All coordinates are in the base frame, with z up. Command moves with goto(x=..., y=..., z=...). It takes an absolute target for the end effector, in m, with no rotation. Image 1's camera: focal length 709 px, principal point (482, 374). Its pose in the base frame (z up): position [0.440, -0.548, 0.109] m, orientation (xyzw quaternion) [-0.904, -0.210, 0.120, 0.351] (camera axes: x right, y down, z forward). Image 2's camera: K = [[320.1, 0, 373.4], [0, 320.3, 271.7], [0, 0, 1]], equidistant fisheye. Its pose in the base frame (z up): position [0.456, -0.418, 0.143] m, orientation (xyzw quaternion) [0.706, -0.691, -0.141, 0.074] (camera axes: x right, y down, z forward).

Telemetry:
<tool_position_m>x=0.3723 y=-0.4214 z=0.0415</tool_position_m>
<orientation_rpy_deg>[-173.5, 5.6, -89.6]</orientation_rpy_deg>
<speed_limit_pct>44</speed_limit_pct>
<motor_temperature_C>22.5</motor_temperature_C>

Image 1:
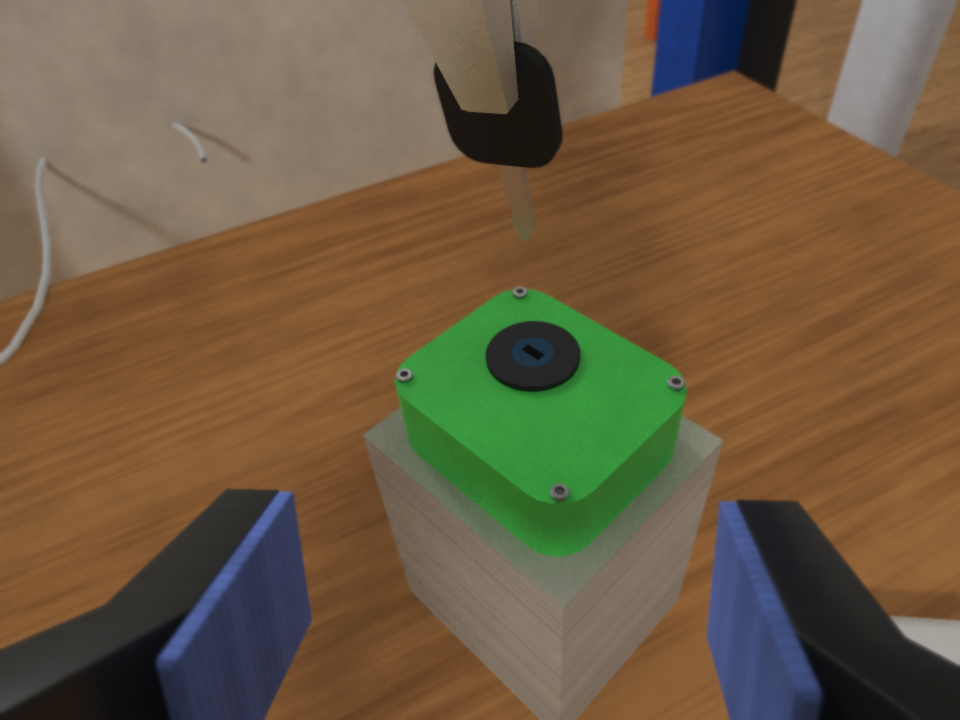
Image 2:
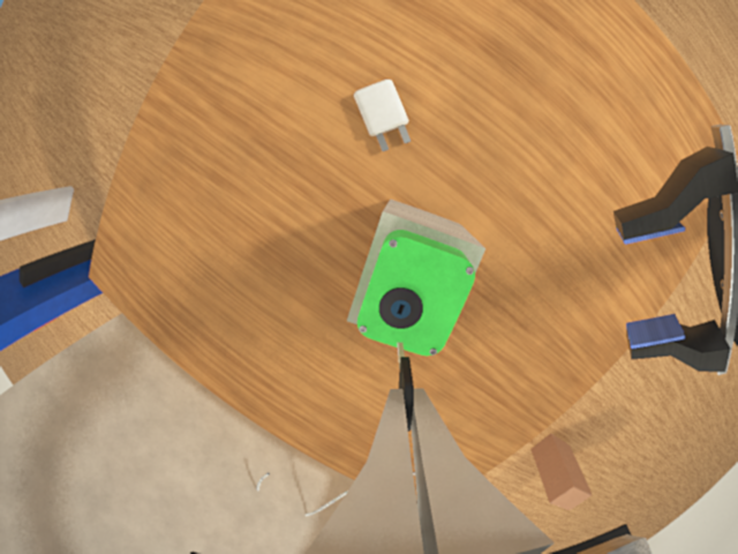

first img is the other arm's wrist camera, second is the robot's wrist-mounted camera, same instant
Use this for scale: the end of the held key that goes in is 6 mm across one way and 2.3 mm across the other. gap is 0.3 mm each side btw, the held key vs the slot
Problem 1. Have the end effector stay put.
goto(x=0.3723, y=-0.4214, z=0.0415)
